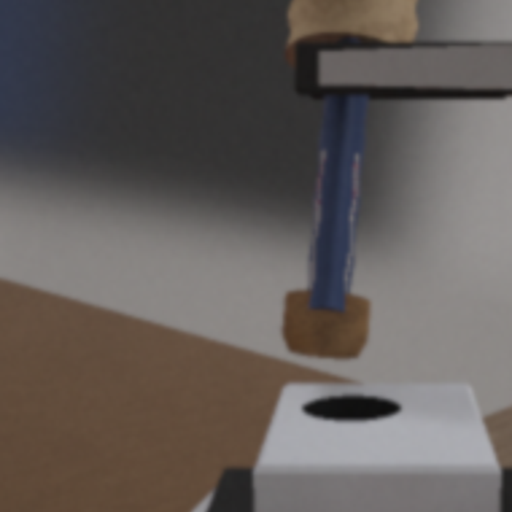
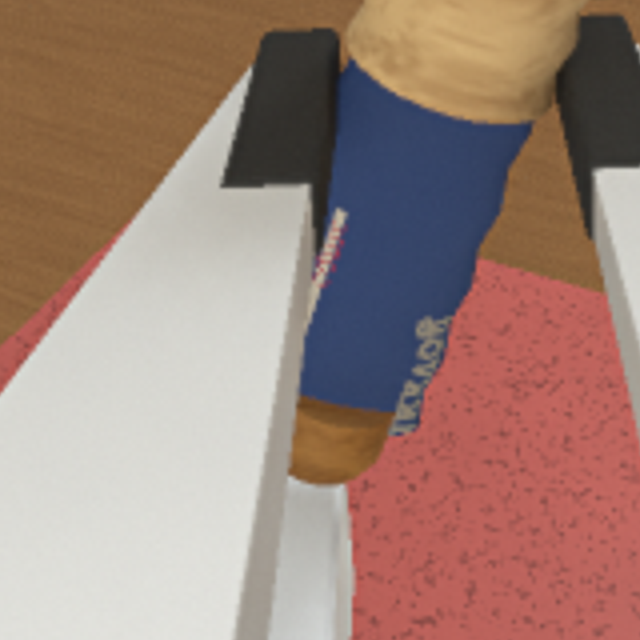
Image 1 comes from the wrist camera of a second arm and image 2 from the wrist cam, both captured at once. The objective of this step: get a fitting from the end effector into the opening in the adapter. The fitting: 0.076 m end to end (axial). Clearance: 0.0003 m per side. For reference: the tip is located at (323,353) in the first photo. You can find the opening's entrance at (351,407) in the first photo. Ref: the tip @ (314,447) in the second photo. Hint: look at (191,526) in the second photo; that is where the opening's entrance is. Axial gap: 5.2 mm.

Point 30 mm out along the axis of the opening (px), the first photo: (350,198)
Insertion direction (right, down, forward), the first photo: [0.00, 0.96, 0.29]
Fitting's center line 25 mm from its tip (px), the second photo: (383,255)
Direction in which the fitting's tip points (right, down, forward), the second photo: [-0.31, 0.88, 0.35]
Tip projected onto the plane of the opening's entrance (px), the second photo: (318,489)
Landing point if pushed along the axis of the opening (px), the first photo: (323,386)
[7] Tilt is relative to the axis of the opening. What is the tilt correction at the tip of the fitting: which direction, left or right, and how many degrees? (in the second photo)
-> Right, 19°
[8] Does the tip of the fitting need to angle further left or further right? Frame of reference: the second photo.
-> Further right
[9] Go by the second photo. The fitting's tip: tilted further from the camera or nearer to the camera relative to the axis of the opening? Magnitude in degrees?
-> 8 degrees further
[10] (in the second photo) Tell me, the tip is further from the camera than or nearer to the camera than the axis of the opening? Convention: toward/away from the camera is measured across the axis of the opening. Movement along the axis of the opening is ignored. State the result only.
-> Further
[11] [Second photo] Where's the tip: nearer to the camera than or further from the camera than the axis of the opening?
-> Further
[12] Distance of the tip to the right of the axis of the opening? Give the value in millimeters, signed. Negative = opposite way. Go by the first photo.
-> -4.2
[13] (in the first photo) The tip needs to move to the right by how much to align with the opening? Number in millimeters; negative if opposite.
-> +4.2
